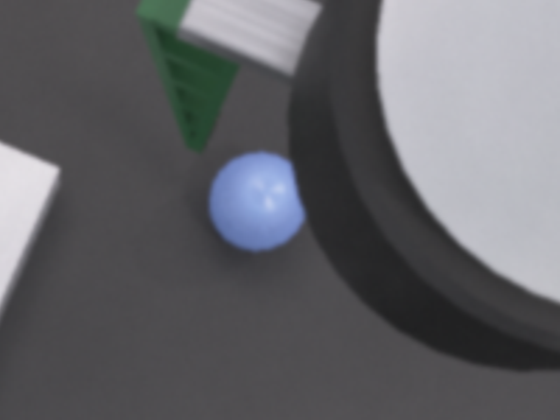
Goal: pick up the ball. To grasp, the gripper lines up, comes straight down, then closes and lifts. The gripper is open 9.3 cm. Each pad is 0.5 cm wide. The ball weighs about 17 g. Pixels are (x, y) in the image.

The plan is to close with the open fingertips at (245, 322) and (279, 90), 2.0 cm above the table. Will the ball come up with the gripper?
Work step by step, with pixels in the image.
Way in: clear.
The fingers overlap it by 1.8 cm from their tips.
Width at the pads: 3.7 cm
Once gripped, the pads press on it about 10° from head-on.
Weight: about 17 g
Center of mass: (257, 201), 0.2 cm horizontally from the middle of where it's gripped
The pads can hold that.
Answer: Yes.
